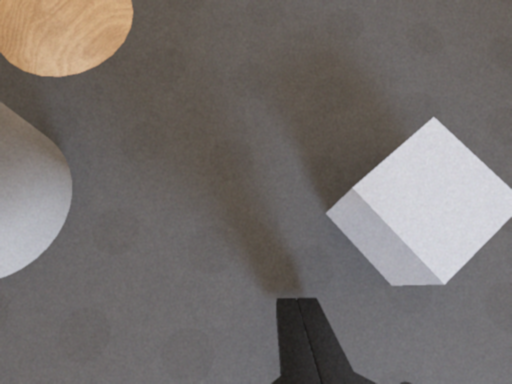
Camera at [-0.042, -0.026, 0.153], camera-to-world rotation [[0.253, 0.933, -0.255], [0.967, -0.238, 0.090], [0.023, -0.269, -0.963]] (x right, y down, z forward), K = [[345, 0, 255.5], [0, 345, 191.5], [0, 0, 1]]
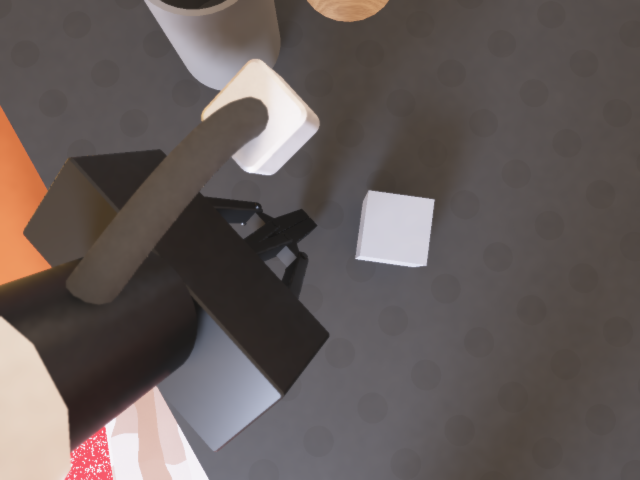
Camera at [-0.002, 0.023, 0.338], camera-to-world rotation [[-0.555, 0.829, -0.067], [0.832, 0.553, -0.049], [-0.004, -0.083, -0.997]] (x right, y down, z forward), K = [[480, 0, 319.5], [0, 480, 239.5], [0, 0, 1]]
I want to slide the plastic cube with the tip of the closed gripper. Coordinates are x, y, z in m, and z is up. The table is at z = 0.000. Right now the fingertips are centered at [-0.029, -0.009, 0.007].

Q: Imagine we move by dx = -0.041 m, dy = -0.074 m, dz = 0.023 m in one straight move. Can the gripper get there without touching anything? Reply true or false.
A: true
